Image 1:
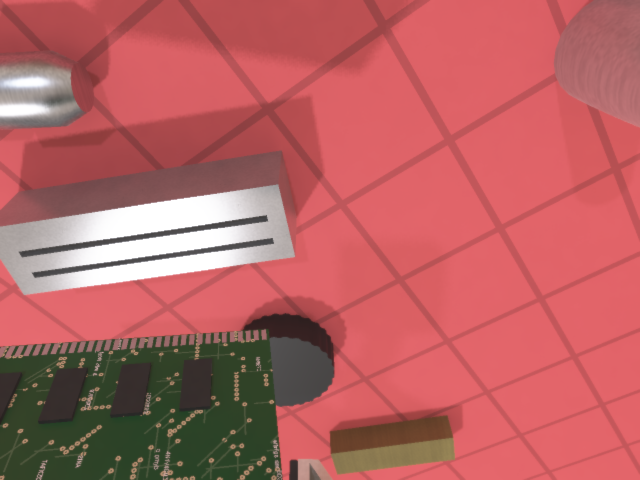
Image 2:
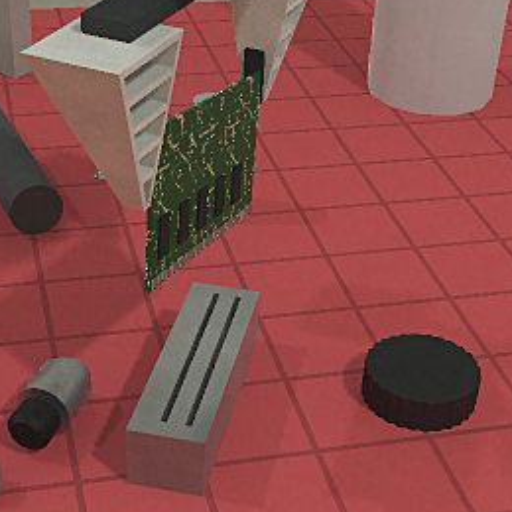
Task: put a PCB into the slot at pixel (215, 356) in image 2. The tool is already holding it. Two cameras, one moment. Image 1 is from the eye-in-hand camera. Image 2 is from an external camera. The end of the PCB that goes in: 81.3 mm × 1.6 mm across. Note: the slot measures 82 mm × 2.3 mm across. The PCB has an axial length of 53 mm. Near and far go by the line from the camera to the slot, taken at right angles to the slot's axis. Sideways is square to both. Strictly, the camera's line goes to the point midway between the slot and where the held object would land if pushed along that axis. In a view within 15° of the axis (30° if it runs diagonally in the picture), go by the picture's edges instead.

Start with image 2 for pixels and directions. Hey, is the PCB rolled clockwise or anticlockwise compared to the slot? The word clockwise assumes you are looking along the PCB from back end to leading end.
clockwise
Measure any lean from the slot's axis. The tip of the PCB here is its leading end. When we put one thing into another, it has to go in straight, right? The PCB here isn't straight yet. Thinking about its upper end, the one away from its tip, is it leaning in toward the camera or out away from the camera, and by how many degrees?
Out away from the camera, 8 degrees.
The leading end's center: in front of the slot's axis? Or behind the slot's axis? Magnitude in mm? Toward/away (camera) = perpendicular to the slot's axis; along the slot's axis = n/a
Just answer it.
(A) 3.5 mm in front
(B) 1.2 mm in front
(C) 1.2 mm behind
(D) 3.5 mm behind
D
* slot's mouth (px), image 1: (151, 258)
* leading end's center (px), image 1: (104, 341)
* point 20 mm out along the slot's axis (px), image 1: (133, 298)
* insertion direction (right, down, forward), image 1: [-0.02, -0.57, 0.82]
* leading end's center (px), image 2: (202, 249)
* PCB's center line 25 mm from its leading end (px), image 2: (205, 180)
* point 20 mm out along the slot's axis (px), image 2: (216, 311)
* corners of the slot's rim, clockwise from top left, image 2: (234, 298), (240, 298), (192, 424), (185, 423)
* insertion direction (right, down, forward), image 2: [-0.04, 0.80, 0.59]
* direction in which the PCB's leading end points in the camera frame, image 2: [-0.07, 0.87, 0.48]
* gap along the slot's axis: 43.5 mm
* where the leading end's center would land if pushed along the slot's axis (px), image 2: (199, 350)
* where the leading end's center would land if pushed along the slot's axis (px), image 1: (150, 241)
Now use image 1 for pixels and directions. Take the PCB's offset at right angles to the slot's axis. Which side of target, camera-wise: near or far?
Near.
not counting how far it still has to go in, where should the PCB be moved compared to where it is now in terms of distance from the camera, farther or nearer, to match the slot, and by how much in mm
farther, 6.4 mm
